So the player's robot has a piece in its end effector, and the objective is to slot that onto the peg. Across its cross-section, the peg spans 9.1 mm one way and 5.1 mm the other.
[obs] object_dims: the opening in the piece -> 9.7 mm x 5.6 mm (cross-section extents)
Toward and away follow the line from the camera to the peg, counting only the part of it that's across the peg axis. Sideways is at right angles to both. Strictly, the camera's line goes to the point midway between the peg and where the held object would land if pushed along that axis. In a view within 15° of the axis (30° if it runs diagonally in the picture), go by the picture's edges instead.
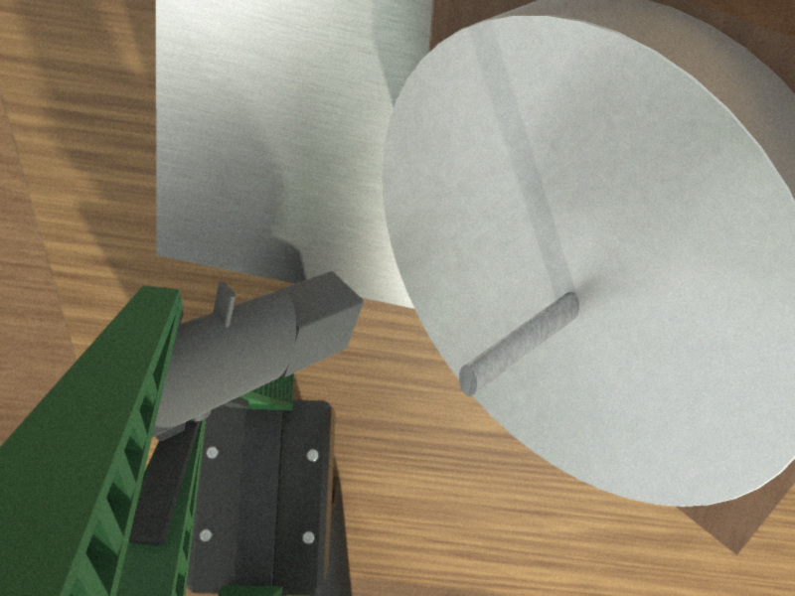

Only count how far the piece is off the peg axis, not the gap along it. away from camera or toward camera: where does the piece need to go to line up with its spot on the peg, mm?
toward camera, 17.5 mm
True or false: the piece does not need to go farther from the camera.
True
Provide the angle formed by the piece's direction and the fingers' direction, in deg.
44°
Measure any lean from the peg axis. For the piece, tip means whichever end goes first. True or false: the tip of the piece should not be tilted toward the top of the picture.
False
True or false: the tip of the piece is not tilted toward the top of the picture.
True
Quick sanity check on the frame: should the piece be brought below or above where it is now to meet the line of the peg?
Below
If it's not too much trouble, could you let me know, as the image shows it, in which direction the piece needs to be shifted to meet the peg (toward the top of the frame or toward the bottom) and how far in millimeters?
Toward the bottom of the frame, 28.0 mm
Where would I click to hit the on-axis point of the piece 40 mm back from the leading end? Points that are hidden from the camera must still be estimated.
[185, 373]
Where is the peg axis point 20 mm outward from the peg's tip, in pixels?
[396, 432]
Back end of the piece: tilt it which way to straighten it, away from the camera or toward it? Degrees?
Away from the camera, 13°
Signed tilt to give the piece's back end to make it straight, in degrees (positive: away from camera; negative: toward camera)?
+13°
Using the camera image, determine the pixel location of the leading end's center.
[339, 310]
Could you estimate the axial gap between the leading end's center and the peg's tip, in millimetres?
7.7 mm
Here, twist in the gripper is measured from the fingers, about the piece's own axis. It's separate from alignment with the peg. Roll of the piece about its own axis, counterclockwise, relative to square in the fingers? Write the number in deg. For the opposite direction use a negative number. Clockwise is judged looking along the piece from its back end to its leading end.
-4
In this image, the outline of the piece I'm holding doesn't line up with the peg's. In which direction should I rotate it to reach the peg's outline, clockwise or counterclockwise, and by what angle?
Counterclockwise, 7°.
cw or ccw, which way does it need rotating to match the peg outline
ccw
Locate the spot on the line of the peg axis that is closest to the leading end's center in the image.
[441, 400]
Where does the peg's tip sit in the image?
[467, 380]
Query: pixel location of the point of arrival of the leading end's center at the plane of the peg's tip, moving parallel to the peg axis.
[365, 294]
